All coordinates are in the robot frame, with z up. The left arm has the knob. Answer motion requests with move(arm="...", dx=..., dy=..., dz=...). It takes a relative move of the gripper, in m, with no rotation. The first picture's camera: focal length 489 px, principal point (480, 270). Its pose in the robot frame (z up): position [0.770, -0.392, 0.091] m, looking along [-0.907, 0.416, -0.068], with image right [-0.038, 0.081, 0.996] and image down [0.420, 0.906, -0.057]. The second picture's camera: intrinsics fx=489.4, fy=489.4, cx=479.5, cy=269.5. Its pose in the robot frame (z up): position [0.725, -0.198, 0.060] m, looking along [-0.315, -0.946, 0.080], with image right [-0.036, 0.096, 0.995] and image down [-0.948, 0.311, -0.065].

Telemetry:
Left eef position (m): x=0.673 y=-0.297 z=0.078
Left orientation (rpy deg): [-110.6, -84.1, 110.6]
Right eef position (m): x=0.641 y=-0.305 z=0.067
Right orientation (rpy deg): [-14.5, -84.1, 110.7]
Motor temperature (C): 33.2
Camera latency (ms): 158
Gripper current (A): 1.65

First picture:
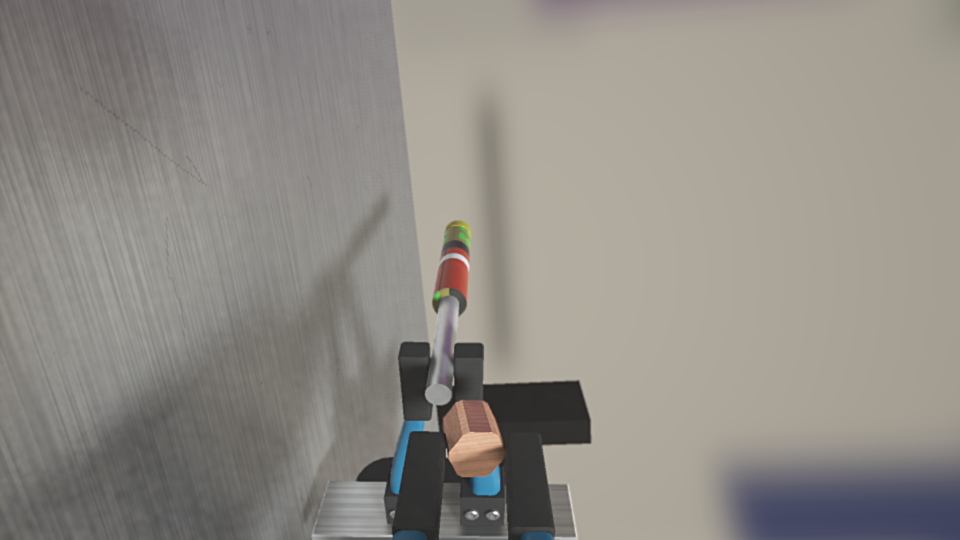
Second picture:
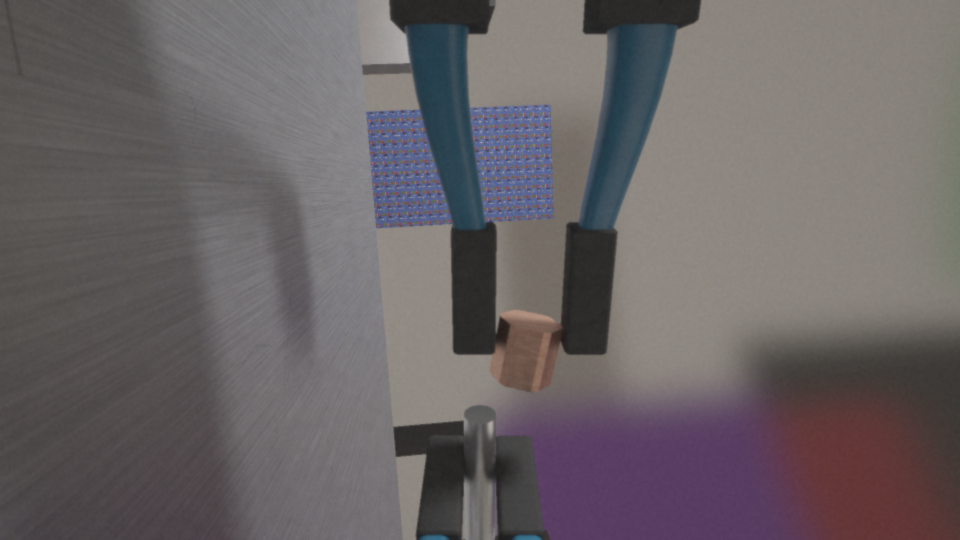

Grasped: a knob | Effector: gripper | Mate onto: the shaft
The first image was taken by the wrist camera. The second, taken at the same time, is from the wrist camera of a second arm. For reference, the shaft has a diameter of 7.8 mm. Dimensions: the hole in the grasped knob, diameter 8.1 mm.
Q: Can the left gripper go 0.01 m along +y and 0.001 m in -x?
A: move(arm="left", dx=-0.001, dy=0.010, dz=0.000)
